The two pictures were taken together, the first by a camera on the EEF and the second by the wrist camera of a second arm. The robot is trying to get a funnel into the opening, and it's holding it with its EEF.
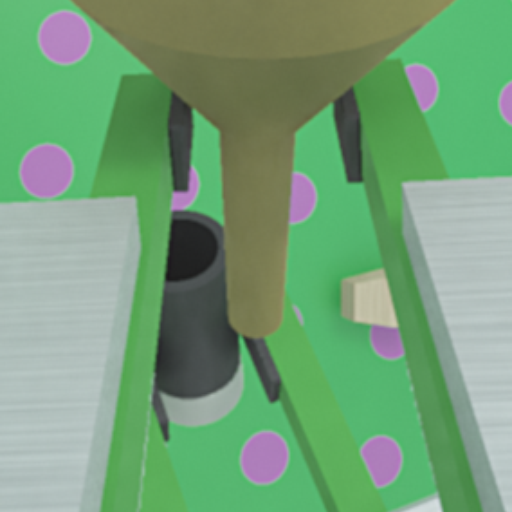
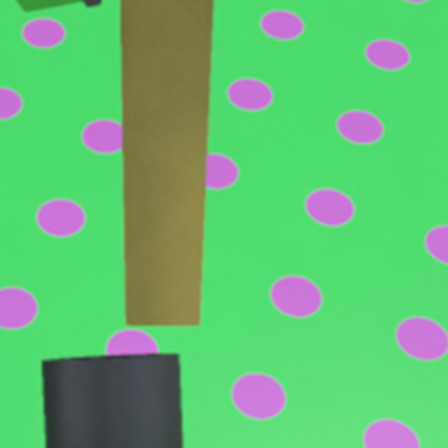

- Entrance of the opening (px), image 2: (110, 357)
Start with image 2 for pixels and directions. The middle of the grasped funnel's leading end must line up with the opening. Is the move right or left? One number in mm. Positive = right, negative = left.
-7.2
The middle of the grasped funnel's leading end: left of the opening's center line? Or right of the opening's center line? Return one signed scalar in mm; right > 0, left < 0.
+7.2
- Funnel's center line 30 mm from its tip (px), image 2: (165, 78)
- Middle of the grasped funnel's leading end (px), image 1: (255, 315)
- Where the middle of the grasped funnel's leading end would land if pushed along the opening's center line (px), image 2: (163, 360)
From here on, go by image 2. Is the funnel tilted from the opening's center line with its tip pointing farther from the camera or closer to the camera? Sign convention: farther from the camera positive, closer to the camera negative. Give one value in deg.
+1
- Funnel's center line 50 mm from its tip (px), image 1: (257, 88)
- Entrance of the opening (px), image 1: (177, 249)
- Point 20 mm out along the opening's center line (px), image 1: (166, 171)
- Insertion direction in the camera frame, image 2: [0.05, 1.00, 0.06]
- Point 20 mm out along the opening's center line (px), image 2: (104, 219)
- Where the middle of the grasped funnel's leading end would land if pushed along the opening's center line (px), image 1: (256, 332)
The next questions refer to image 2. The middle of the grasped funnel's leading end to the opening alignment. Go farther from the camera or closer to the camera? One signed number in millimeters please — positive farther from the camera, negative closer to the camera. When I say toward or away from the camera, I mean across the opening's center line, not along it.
+23.3
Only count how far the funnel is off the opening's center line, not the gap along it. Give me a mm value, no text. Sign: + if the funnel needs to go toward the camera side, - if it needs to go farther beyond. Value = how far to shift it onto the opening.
-23.3
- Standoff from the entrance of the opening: 4.4 mm
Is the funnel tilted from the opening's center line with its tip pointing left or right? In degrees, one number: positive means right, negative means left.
-3
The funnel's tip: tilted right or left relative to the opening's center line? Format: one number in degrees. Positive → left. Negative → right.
+3
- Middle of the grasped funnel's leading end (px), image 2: (162, 325)
